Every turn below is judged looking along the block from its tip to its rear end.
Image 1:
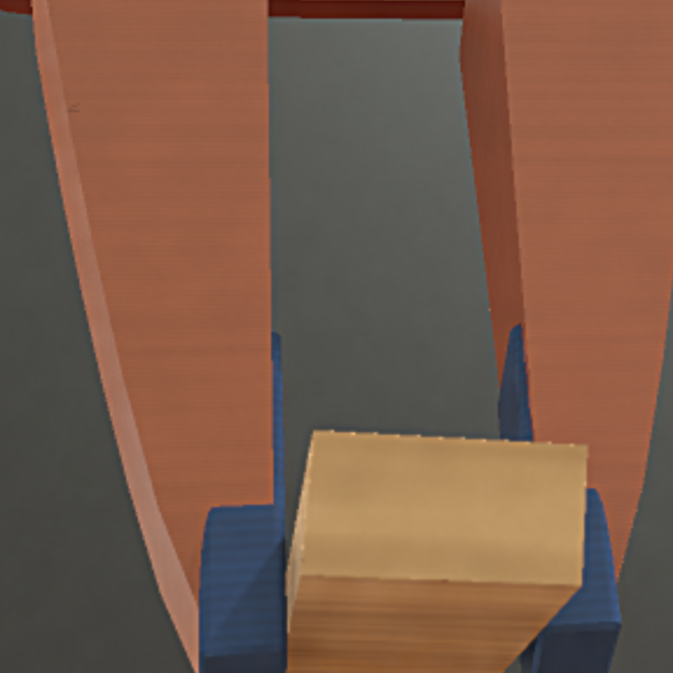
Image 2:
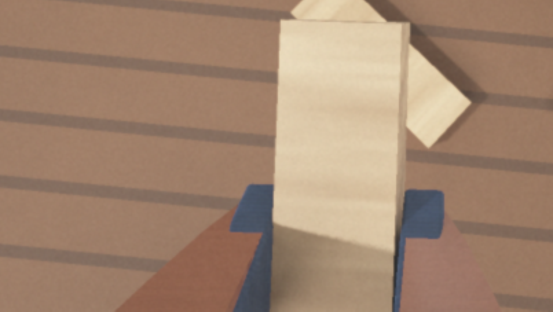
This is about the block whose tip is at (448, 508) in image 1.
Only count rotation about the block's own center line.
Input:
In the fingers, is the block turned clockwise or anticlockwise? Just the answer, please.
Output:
clockwise
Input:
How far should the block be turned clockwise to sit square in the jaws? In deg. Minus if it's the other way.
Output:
-6
